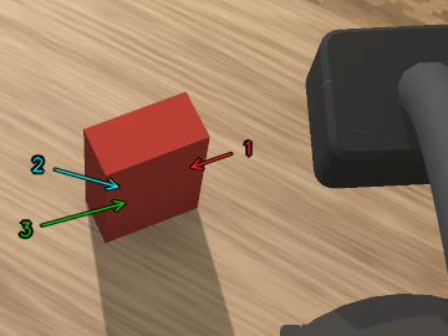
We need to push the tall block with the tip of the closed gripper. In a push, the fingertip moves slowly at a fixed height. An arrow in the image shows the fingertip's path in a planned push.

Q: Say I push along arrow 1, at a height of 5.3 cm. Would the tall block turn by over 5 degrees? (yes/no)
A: yes
